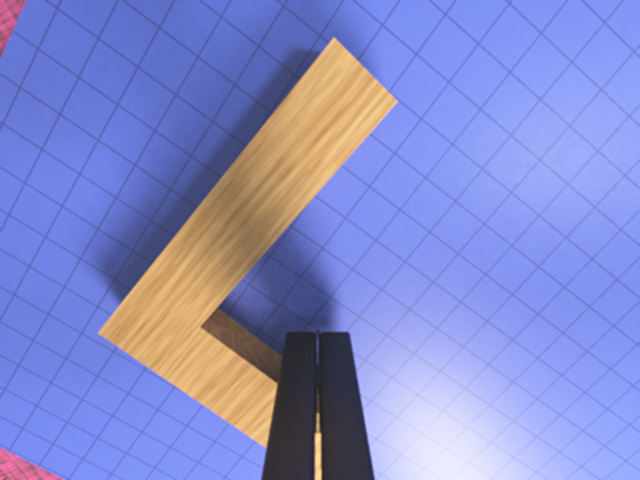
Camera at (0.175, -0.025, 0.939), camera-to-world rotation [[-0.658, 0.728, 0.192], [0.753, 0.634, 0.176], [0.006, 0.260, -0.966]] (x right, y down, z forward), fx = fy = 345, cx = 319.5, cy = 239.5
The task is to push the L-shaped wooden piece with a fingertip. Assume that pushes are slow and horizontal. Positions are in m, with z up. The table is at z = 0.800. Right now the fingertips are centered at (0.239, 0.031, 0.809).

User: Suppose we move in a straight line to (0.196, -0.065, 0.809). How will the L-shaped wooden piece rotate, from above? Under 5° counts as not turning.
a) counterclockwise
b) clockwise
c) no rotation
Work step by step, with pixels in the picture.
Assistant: The push goes from (317, 352) to (195, 117).
In the picture, it goes mostly up.
The center of mass is at (253, 298).
The push's line passes right of the center of mass.
Pushing up, right of the center of mass, turns it counterclockwise.
Answer: a
